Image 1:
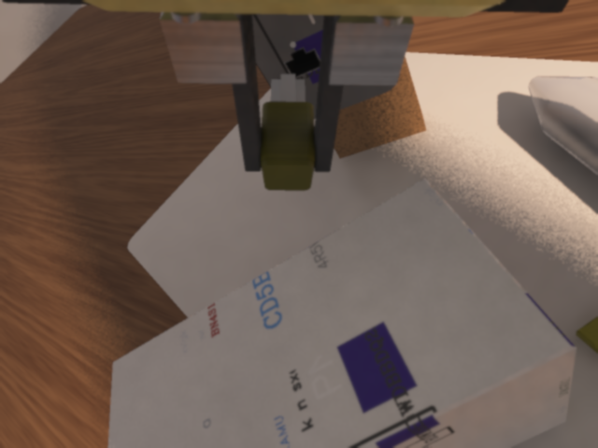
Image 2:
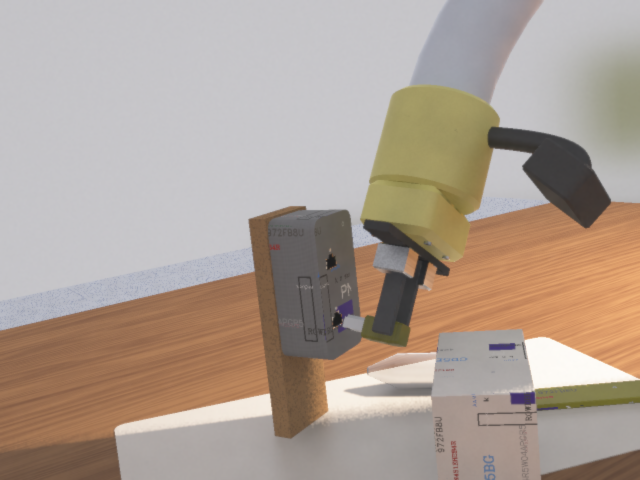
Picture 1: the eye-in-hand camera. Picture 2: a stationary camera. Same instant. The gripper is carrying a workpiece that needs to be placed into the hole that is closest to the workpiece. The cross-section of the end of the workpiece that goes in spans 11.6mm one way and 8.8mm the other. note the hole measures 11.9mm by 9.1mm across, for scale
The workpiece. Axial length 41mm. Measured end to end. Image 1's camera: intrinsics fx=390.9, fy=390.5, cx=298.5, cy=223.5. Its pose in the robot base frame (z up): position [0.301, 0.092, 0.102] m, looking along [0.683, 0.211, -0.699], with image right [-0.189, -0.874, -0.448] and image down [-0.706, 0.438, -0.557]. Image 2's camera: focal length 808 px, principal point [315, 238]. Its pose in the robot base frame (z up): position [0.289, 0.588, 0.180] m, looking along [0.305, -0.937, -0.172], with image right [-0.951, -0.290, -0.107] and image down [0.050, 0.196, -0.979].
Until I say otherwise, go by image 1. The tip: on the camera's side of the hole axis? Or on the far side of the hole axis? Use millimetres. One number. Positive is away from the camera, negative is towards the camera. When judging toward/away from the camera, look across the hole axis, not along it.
2.5
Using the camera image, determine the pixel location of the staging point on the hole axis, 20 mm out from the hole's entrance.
[301, 96]
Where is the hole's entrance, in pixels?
[303, 64]
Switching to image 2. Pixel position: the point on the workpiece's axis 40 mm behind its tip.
[403, 335]
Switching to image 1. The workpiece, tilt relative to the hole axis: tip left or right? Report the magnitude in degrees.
Left, 4°
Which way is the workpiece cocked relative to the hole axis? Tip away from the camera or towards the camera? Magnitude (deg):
Towards, 7°
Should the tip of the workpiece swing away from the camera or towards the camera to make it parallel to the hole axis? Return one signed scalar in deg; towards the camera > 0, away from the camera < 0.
-7
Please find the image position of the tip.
[288, 86]
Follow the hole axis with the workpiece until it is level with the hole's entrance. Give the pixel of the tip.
[289, 69]
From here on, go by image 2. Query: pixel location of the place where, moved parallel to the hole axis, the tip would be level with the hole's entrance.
[332, 322]
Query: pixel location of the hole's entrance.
[337, 320]
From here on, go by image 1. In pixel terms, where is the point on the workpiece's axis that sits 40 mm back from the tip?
[287, 176]
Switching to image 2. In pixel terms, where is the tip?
[347, 323]
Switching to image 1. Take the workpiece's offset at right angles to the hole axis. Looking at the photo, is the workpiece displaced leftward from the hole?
Yes
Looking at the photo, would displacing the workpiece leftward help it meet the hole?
No
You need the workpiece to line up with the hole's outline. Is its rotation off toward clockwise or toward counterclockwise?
It's off toward clockwise.
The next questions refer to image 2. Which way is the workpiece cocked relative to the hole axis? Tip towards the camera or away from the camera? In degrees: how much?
Towards, 2°
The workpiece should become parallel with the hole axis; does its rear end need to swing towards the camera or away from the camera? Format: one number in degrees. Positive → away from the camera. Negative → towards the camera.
-2
